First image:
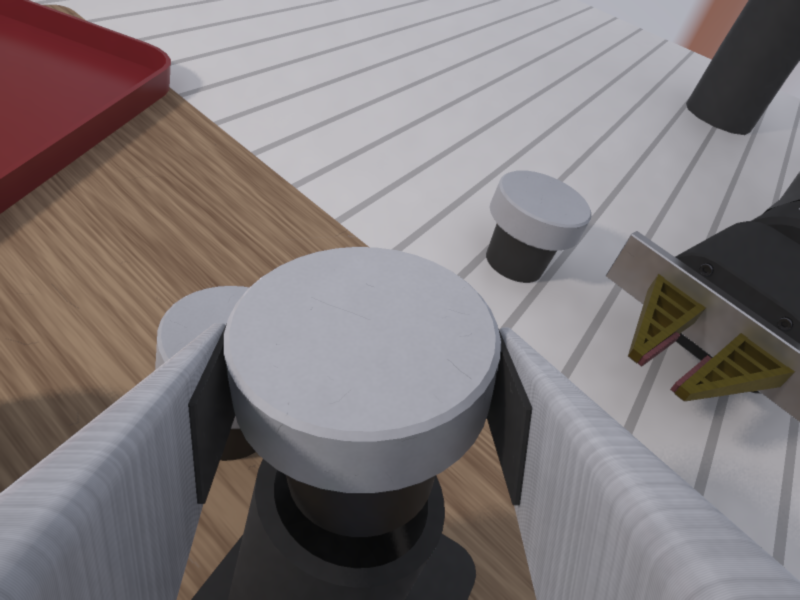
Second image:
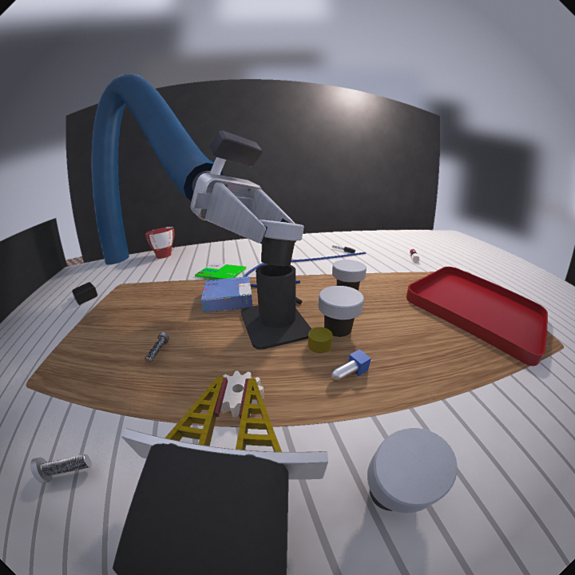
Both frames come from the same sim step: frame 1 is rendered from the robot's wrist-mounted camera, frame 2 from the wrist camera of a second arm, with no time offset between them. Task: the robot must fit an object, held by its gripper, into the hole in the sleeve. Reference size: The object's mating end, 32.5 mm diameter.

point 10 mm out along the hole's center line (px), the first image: (363, 465)
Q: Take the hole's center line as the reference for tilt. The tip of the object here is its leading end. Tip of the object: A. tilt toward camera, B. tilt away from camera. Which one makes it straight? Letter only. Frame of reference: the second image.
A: B
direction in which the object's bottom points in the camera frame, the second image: [-0.13, 0.95, 0.28]
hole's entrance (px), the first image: (352, 492)
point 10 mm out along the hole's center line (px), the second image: (275, 260)
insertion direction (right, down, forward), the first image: [-0.26, 0.74, 0.62]
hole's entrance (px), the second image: (275, 269)
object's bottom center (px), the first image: (361, 469)
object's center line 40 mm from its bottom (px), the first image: (363, 327)
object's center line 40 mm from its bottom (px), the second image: (280, 222)
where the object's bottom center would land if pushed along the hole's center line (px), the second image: (276, 269)
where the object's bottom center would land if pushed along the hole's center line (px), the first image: (352, 491)
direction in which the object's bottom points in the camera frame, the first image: [-0.05, 0.76, 0.65]
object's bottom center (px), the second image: (275, 262)
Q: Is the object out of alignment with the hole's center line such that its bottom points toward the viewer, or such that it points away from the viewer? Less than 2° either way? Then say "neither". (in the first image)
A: away
